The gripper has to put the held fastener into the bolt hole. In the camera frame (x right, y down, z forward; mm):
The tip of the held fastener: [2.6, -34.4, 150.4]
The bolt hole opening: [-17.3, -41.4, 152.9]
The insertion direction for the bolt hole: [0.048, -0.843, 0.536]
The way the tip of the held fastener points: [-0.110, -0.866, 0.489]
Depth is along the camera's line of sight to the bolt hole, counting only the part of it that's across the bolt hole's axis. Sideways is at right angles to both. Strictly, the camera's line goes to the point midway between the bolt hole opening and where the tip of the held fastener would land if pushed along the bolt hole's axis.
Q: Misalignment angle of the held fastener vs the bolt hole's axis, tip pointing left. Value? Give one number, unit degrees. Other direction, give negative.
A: +9
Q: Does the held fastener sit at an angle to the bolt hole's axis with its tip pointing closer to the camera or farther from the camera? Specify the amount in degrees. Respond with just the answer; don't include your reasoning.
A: 2° closer
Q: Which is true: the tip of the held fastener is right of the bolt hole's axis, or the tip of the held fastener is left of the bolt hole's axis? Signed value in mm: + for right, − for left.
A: +20.2
